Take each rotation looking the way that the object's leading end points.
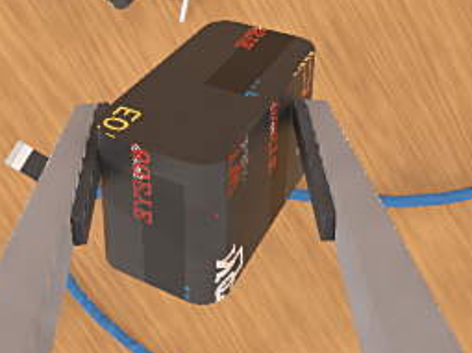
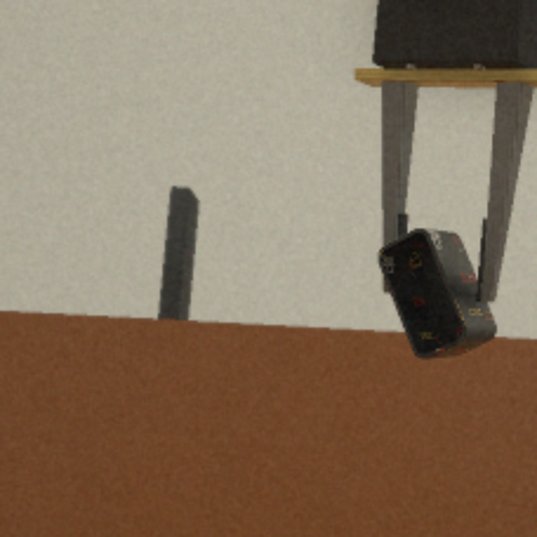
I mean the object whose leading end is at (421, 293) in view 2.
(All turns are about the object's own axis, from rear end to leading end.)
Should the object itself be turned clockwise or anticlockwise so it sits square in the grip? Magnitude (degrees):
anticlockwise, 29°
